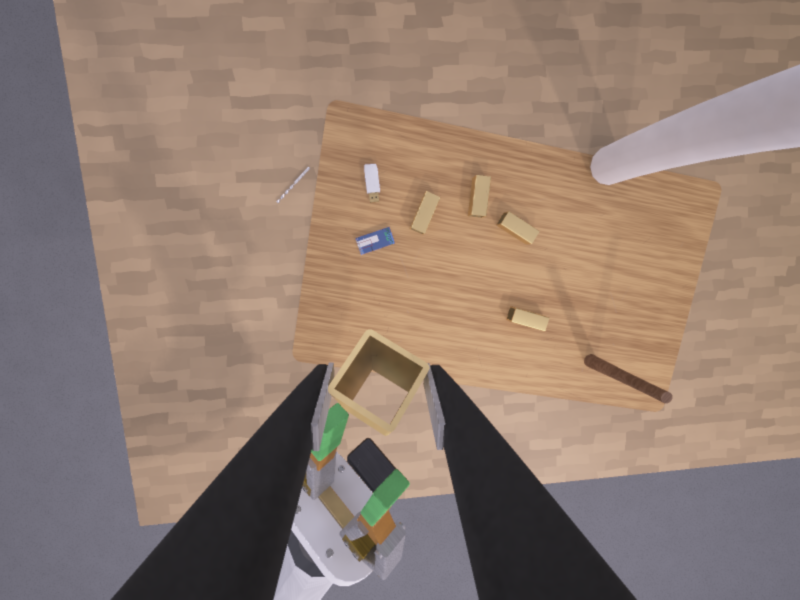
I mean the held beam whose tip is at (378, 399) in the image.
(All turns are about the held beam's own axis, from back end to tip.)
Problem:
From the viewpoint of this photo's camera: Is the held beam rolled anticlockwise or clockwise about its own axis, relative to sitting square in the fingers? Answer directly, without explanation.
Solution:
clockwise
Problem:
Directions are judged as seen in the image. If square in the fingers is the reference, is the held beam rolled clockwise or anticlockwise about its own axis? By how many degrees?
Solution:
31.5 degrees clockwise
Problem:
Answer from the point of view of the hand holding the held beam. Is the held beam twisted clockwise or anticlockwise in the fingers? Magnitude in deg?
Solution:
31.5 degrees clockwise
